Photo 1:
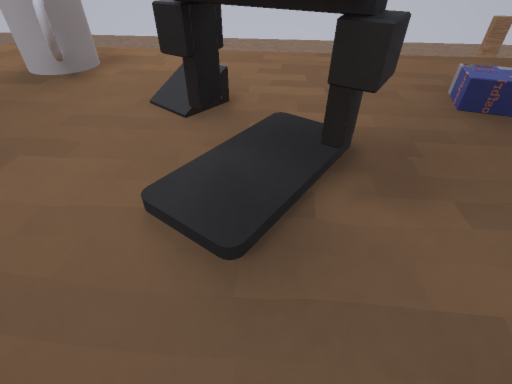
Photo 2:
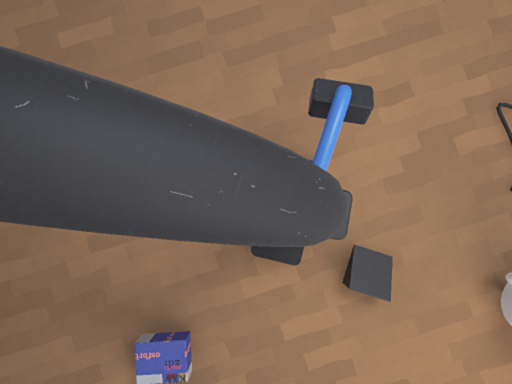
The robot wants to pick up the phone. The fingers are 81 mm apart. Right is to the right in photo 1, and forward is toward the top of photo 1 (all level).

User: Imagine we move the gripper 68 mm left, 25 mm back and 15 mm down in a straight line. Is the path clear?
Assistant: Yes.
